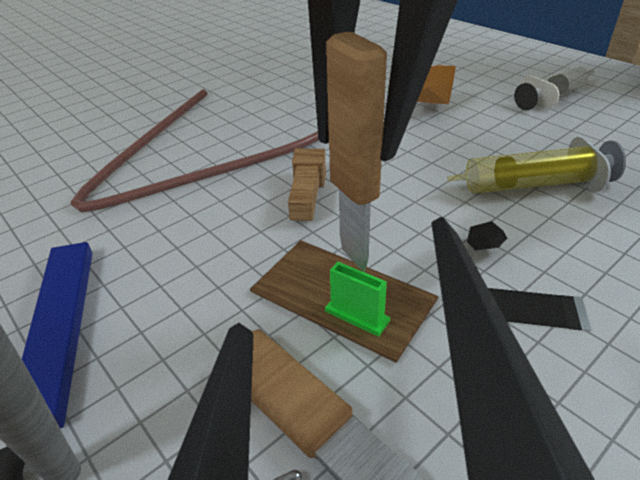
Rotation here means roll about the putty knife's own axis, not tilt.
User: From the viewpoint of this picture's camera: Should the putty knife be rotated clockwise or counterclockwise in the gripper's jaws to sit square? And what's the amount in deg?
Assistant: Counterclockwise, 26.9°
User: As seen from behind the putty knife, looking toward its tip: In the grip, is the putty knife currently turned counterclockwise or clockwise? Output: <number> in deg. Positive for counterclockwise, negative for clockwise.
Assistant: -26.9
